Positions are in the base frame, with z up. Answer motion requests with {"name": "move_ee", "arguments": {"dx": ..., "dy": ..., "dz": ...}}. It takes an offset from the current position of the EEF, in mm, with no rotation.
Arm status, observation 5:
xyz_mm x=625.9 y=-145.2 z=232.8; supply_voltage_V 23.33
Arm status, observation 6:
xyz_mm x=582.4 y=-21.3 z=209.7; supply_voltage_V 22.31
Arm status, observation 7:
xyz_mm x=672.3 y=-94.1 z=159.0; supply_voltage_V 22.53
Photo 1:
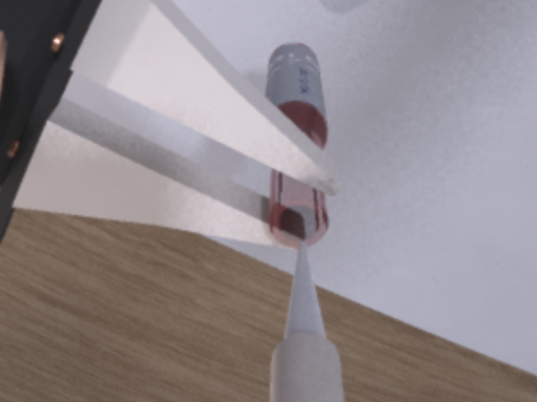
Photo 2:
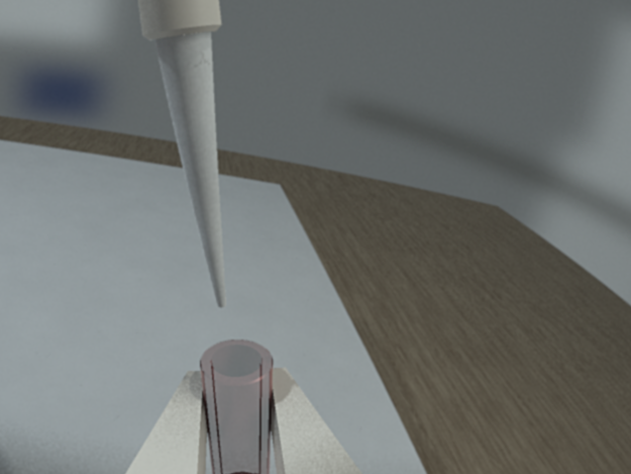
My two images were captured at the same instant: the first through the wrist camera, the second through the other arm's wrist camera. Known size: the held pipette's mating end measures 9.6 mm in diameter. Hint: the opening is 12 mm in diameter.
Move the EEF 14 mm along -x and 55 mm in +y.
{"name": "move_ee", "arguments": {"dx": -14.0, "dy": 55.0, "dz": 0.0}}
